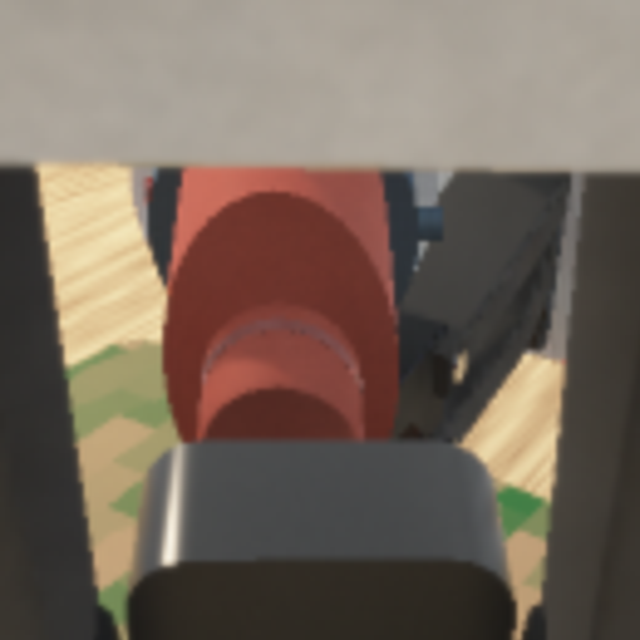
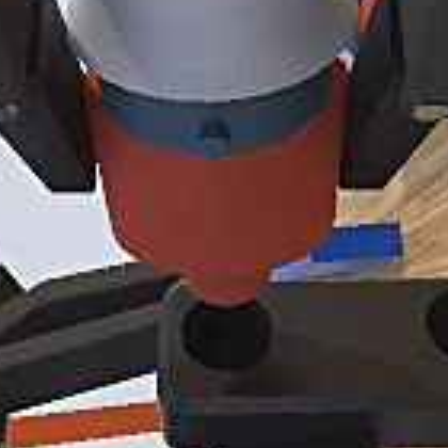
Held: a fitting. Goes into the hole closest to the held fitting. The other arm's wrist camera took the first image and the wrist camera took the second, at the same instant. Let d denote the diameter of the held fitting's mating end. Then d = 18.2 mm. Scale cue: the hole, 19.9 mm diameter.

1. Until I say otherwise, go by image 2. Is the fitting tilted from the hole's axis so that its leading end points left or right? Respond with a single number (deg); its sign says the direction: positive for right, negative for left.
2
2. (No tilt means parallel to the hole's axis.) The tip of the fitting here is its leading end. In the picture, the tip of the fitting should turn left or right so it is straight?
left
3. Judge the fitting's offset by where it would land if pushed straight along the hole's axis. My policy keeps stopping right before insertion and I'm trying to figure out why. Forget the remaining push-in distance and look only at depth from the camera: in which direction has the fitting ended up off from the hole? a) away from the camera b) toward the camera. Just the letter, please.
a
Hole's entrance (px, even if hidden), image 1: [306, 562]
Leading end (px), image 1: [281, 461]
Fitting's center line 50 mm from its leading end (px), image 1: [284, 237]
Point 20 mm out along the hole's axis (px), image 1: [305, 450]
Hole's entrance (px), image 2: [227, 330]
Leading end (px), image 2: [226, 269]
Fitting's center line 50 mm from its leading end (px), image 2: [215, 73]
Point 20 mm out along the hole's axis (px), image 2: [227, 273]
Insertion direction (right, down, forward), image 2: [-0.03, 0.71, 0.70]
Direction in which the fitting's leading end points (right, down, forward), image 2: [0.01, 0.71, 0.70]
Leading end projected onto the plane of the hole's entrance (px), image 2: [226, 319]
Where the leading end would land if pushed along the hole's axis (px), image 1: [279, 560]
